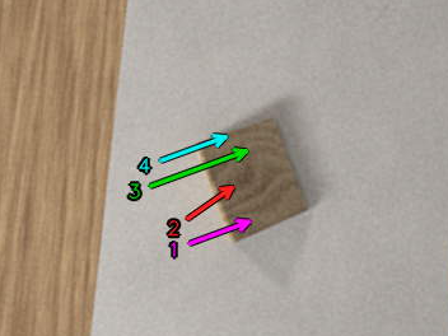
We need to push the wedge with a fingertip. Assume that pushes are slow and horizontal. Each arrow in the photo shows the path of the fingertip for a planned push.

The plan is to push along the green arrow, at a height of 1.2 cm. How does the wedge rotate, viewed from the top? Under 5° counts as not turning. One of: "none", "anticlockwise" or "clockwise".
clockwise
